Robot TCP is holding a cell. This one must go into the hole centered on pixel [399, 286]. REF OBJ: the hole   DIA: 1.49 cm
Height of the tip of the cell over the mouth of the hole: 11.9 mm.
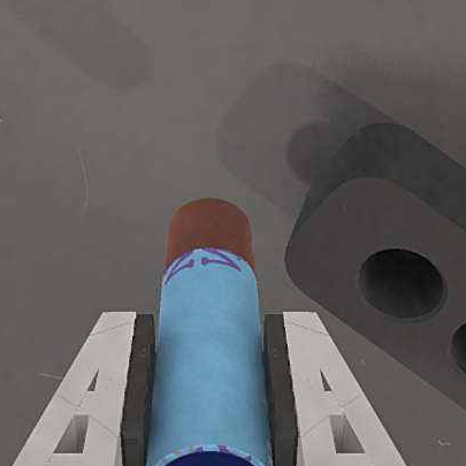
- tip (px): x=209, y=233
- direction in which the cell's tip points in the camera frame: [0.00, -0.40, 0.91]
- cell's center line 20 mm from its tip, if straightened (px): x=167, y=308
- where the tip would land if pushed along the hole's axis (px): x=229, y=197
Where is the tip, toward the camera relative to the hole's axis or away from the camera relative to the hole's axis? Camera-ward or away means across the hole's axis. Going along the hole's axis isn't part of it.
toward
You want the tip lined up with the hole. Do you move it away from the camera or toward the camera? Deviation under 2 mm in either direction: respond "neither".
away
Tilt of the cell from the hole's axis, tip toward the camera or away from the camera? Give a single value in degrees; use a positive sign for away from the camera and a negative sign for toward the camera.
4
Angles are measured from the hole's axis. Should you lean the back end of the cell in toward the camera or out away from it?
away
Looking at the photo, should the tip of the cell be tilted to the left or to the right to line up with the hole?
To the right.
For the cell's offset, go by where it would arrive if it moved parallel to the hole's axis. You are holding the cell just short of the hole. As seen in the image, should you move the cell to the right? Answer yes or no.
Yes
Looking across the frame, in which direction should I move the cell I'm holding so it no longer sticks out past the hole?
To the right.
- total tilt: 18°
